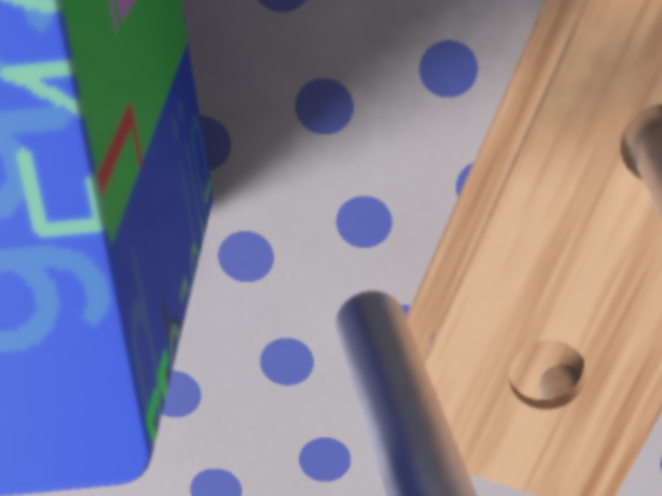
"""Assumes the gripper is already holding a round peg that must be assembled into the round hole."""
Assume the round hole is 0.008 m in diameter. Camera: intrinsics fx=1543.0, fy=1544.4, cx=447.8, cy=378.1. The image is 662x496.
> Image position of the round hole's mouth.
x=548, y=375
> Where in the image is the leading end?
x=370, y=322
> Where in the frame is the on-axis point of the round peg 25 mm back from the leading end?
x=425, y=478
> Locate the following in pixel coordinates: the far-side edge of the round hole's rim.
x=551, y=409
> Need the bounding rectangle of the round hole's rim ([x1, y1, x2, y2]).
[509, 340, 587, 409]
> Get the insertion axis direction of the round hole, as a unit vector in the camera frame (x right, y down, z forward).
[-0.05, -0.47, 0.88]
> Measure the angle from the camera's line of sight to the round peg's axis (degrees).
28°
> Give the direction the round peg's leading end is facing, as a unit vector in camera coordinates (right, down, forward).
[-0.20, -0.48, 0.86]
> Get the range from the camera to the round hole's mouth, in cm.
15.8 cm
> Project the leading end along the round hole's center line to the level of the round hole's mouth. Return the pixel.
x=369, y=233
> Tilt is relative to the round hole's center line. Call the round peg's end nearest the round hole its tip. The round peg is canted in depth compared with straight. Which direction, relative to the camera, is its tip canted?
Toward the camera
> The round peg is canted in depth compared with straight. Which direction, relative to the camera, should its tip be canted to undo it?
Away from the camera
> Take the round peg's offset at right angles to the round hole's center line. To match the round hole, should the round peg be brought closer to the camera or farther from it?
Farther
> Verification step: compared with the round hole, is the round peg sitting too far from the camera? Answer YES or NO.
NO
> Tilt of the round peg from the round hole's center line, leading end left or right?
Left
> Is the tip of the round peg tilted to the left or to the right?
The tip is tilted to the left.
